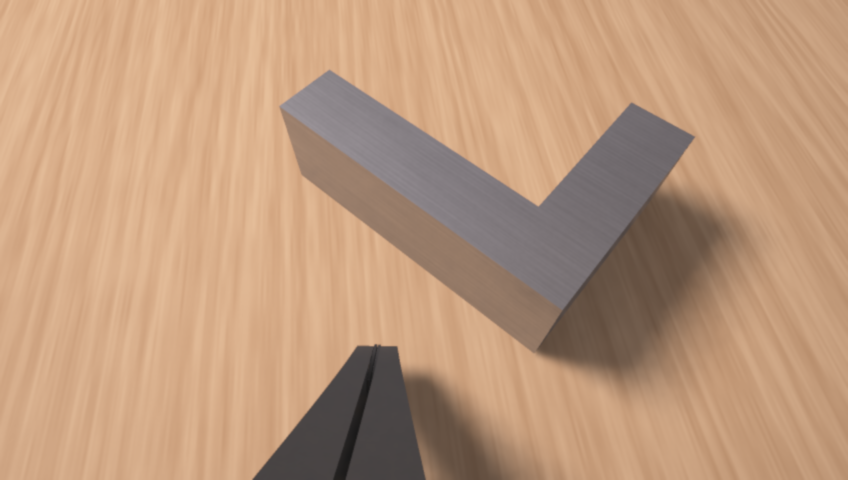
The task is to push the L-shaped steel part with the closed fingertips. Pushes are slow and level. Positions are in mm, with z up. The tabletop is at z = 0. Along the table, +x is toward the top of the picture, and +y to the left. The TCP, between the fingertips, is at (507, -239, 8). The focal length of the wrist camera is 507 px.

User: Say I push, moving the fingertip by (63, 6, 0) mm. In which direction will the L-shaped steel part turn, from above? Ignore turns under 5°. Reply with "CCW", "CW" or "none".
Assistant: CW

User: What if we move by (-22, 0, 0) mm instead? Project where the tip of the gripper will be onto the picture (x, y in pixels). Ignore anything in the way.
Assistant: (373, 454)
